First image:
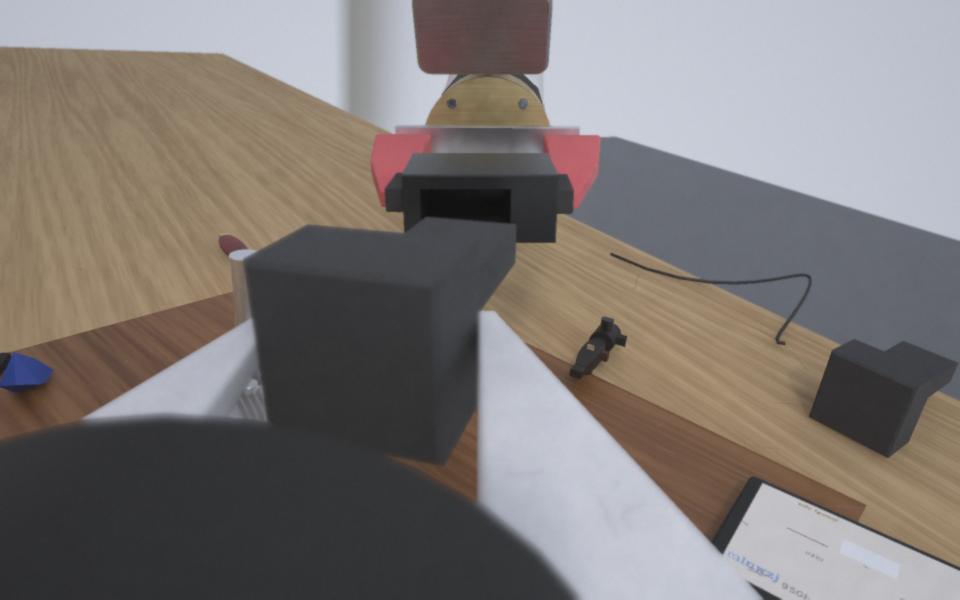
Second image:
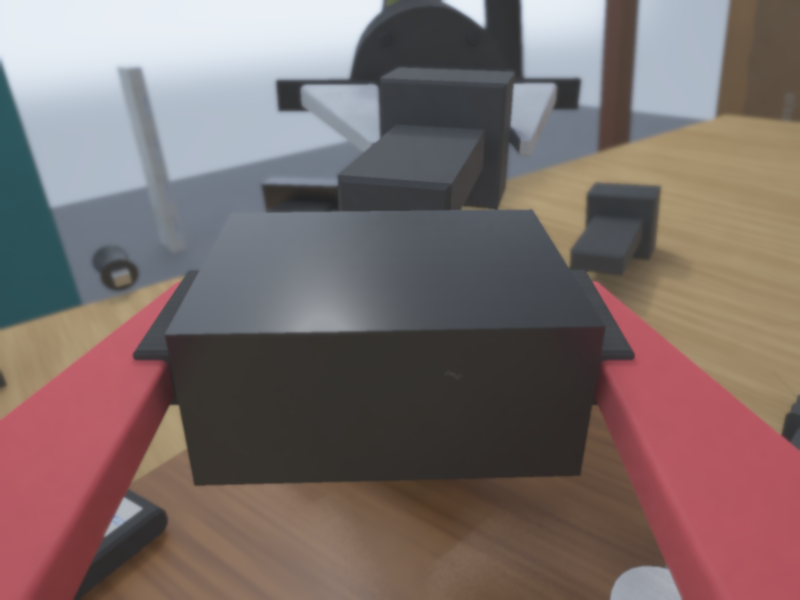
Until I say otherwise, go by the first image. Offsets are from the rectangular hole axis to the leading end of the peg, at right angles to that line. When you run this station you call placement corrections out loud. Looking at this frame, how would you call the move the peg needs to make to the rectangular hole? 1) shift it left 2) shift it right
1
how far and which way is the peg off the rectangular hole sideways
2.4 mm right
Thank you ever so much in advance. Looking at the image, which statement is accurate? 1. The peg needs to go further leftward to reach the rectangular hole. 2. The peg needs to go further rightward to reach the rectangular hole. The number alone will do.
1
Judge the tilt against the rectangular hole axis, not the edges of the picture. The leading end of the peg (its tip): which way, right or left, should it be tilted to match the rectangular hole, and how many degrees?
Left, 16°
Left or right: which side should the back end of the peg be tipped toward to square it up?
Right
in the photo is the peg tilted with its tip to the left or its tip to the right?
right
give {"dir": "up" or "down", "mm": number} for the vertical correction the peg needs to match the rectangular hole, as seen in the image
{"dir": "down", "mm": 1.0}
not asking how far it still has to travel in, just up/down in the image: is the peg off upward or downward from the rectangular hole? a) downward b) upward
b
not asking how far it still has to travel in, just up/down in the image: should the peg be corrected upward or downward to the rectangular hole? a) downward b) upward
a
